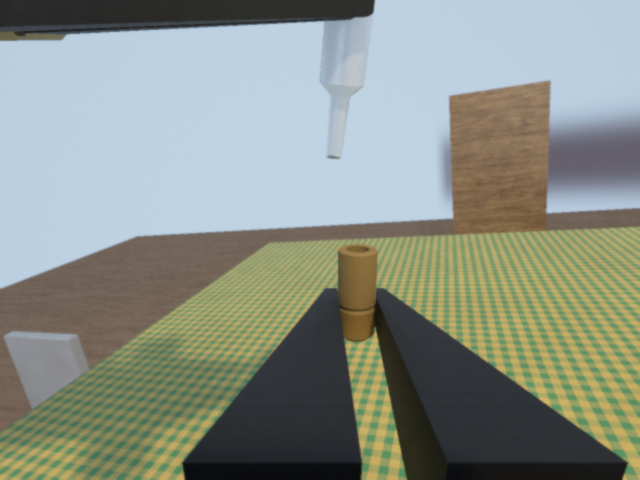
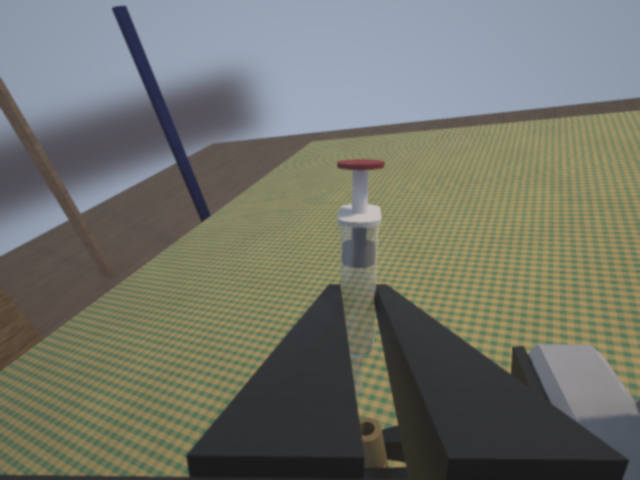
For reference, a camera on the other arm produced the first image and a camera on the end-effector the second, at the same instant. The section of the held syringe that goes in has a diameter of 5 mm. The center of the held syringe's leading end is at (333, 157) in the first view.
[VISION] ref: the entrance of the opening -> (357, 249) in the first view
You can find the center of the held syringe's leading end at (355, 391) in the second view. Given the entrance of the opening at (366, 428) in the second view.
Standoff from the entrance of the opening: 26.8 mm
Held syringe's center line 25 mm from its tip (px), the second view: (357, 329)
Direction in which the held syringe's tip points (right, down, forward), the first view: [-0.09, 0.89, 0.44]
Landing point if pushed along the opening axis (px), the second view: (367, 444)
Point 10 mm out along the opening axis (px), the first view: (358, 216)
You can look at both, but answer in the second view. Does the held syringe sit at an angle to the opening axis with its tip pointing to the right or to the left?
Left
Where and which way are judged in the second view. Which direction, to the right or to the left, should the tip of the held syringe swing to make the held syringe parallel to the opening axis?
Right
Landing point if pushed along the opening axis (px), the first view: (332, 250)
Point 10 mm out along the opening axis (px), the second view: (362, 409)
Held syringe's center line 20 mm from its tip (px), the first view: (342, 79)
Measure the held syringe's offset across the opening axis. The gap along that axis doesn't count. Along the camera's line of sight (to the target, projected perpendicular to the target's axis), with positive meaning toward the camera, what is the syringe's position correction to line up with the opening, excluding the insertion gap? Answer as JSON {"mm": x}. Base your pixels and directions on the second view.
{"mm": -7.5}
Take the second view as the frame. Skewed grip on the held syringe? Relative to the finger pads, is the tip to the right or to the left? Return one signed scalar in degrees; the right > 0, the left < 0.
1
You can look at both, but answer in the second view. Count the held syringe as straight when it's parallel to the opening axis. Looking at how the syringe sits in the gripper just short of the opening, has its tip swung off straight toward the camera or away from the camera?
Its tip has swung 3° toward the camera.
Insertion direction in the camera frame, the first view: [0.00, 0.96, 0.28]
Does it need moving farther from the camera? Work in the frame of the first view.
Yes.
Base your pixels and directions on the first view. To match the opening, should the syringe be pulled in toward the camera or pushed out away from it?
Pushed out
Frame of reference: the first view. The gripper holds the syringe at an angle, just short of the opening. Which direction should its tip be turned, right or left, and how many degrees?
Right, 6 degrees
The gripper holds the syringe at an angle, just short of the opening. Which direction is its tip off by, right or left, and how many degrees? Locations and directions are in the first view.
Left, 6 degrees
